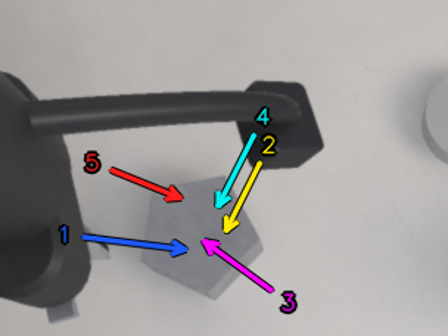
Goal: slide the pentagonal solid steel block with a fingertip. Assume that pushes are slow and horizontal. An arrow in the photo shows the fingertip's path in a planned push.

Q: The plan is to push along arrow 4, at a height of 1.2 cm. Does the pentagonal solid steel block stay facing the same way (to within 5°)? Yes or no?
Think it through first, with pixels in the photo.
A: The push goes from (253, 135) to (218, 205).
In the photo, it goes mostly down.
The center of mass is at (201, 237).
The push's line passes through the center of mass.
Pushing down, through the center of mass, slides it with almost no turn.
Answer: Yes
